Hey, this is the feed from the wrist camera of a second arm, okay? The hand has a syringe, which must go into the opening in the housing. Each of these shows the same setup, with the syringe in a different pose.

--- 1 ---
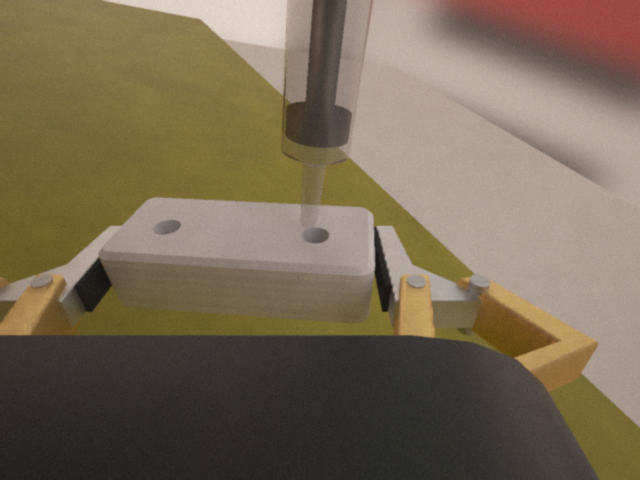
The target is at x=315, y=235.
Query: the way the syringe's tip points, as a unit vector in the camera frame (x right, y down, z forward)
[-0.10, 0.82, 0.56]

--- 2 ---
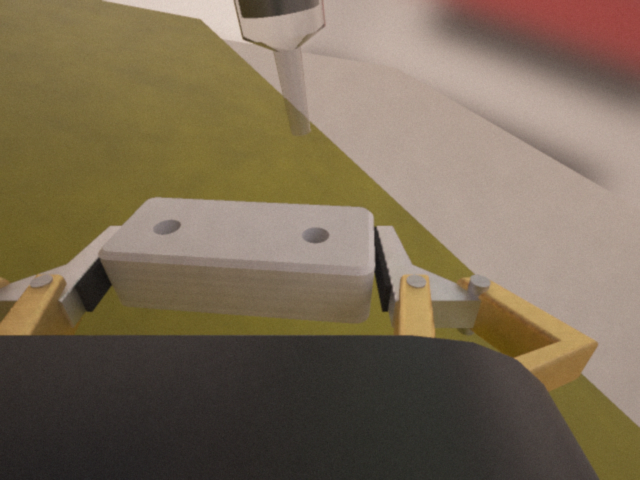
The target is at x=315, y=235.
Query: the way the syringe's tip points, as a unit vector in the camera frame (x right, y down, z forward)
[0.13, 0.77, 0.63]

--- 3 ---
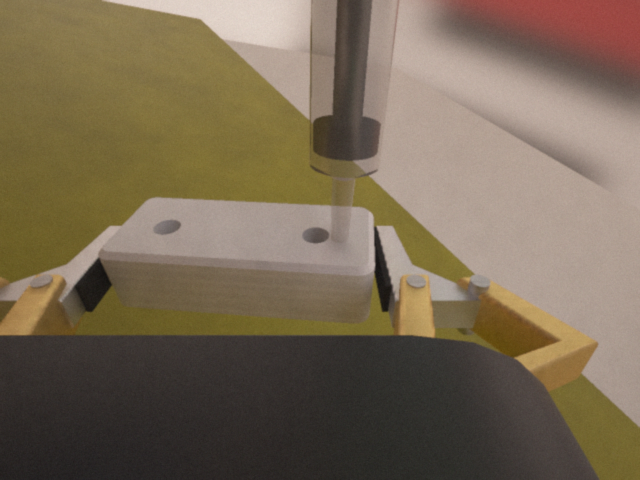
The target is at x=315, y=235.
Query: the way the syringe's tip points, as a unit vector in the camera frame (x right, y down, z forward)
[-0.02, 0.84, 0.54]

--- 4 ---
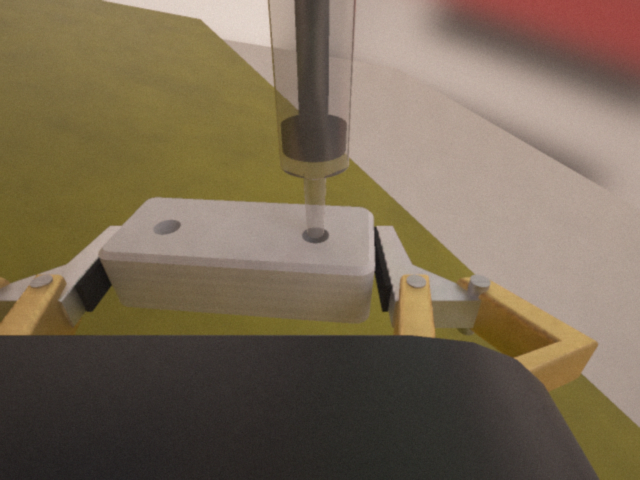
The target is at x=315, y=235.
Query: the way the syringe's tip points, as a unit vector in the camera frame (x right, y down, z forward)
[0.01, 0.81, 0.59]

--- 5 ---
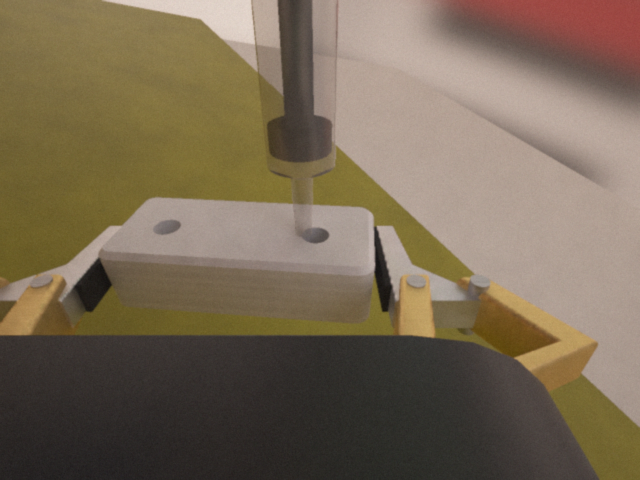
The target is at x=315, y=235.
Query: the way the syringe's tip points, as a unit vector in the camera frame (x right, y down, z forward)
[0.01, 0.81, 0.59]

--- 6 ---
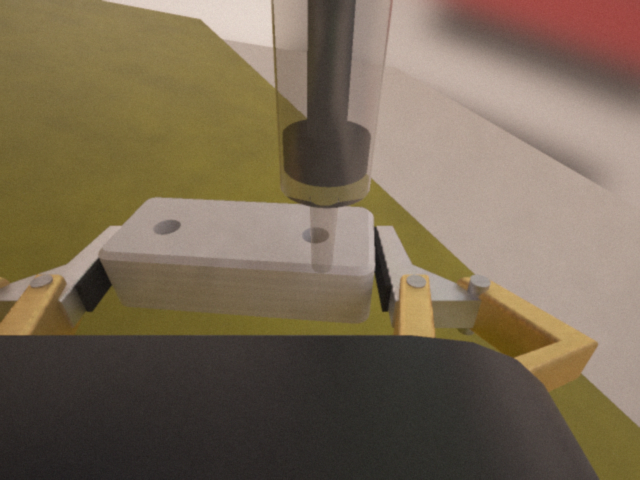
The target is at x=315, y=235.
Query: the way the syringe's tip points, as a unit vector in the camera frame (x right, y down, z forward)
[-0.02, 0.78, 0.62]
